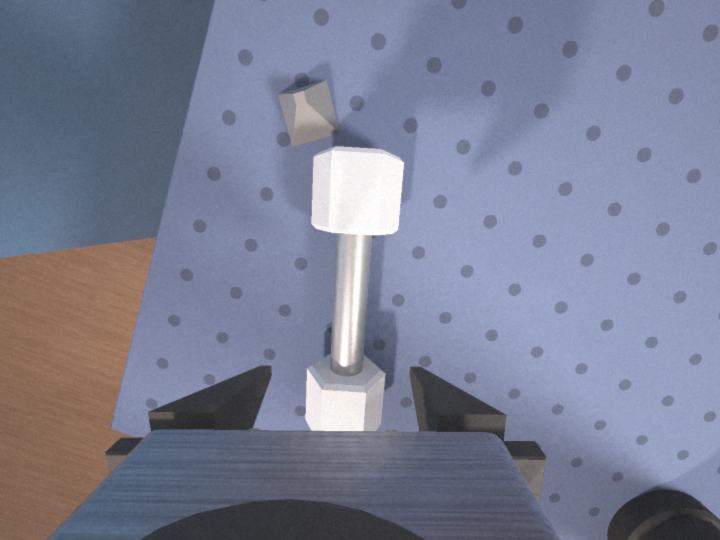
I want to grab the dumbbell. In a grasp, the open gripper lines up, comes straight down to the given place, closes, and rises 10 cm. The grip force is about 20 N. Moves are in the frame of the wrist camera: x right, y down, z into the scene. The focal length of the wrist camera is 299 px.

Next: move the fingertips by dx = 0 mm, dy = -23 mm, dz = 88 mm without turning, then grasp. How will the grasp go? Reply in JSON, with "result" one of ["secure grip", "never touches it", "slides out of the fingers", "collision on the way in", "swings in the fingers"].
{"result": "secure grip"}

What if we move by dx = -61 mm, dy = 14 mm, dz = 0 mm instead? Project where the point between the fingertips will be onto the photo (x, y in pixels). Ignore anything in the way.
(198, 402)

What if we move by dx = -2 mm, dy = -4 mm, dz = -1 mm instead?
(335, 362)

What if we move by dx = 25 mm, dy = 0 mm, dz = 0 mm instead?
(400, 370)

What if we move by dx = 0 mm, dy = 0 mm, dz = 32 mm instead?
(344, 350)
